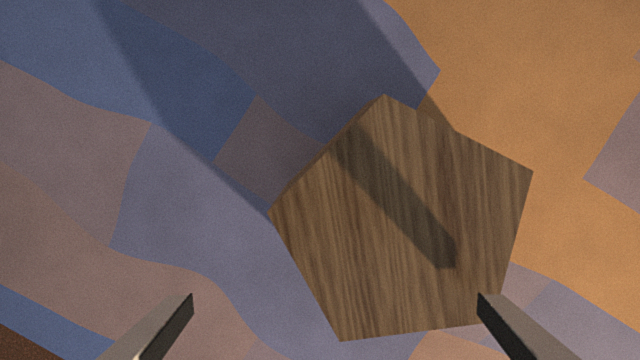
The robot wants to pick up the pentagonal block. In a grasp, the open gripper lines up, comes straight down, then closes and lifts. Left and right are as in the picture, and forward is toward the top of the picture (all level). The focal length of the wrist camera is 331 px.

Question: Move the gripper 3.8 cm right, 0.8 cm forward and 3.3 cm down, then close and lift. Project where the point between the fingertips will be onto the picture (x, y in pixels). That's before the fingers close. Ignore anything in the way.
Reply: [425, 244]

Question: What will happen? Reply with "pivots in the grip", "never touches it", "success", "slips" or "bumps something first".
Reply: bumps something first
